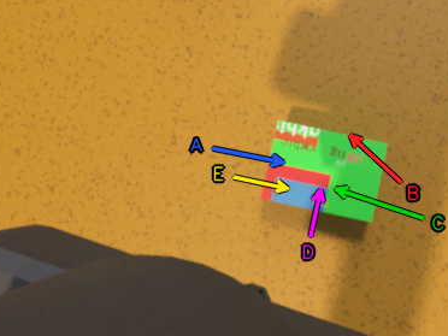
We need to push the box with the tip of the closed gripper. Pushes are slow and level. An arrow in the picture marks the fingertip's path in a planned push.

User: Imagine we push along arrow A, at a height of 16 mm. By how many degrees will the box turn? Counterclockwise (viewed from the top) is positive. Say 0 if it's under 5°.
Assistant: 0
